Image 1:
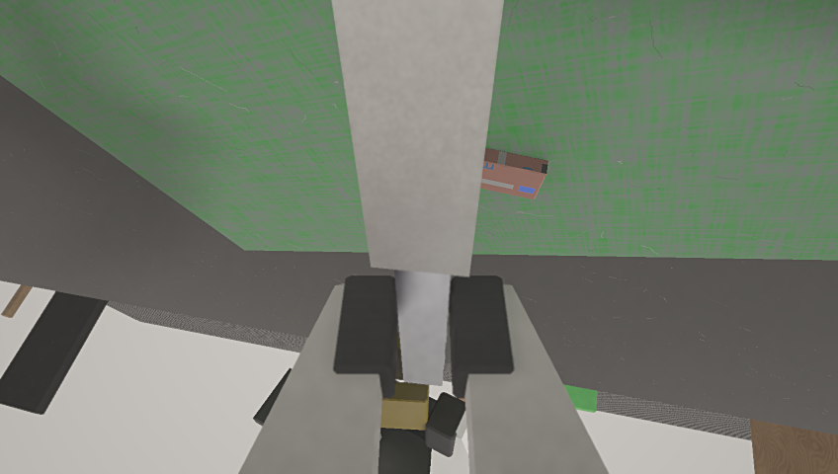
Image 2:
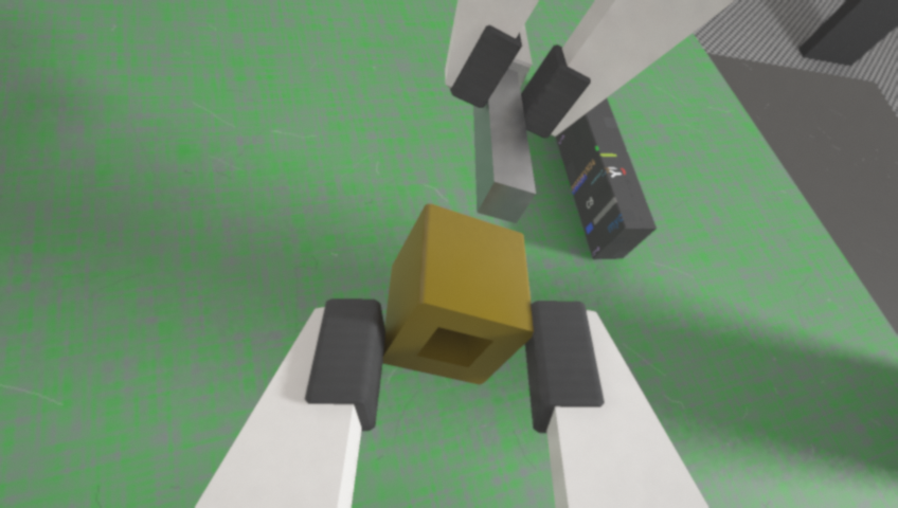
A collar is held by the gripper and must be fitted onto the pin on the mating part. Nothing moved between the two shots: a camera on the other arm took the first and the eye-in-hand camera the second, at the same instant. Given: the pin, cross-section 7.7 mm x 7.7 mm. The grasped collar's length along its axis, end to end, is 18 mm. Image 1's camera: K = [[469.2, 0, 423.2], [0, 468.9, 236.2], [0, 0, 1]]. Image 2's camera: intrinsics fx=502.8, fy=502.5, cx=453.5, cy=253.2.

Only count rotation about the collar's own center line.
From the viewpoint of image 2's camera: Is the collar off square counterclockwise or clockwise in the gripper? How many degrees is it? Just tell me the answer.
24° clockwise
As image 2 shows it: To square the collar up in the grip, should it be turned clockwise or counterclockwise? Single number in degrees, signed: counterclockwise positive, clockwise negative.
24
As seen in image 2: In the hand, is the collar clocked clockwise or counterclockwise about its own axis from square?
Clockwise
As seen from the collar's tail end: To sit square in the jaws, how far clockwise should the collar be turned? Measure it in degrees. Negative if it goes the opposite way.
-24
